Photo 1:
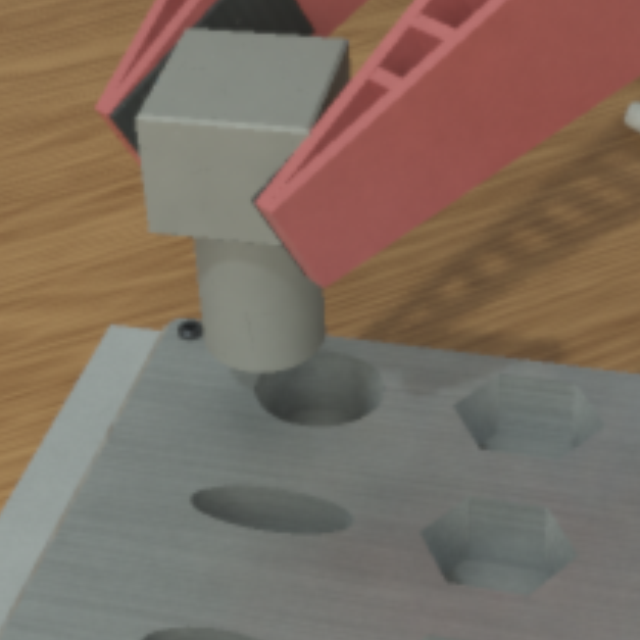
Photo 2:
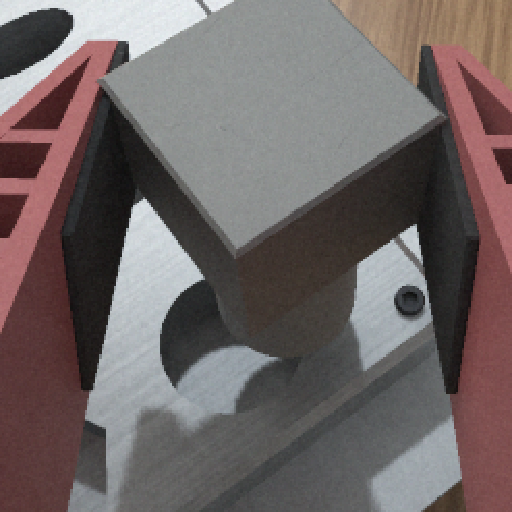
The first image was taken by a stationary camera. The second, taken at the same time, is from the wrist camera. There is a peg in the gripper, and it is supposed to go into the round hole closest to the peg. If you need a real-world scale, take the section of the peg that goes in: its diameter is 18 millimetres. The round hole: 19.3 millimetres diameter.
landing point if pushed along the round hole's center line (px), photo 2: (285, 310)
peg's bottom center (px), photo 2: (286, 290)
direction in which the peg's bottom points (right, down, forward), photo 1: [0.10, 0.80, 0.60]
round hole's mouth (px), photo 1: (319, 387)
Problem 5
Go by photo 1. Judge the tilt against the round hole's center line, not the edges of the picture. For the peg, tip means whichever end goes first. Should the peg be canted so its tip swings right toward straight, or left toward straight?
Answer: Left
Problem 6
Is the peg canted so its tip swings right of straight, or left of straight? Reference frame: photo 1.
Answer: Right
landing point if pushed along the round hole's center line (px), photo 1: (266, 377)
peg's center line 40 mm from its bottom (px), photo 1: (246, 103)
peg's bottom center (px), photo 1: (264, 332)
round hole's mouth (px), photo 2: (231, 340)
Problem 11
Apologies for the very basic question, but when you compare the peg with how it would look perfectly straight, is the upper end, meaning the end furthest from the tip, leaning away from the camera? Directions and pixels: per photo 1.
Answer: No
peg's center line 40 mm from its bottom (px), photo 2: (270, 121)
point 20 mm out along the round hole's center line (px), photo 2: (224, 292)
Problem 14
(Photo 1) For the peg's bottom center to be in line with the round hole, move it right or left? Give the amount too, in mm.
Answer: right, 7.9 mm
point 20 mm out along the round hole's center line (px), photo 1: (318, 273)
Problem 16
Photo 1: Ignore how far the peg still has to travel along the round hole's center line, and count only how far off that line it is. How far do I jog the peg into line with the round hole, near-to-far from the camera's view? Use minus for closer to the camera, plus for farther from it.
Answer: -2.9 mm
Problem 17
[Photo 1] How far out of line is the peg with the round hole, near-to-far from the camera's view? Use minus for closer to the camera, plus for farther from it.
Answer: +2.9 mm
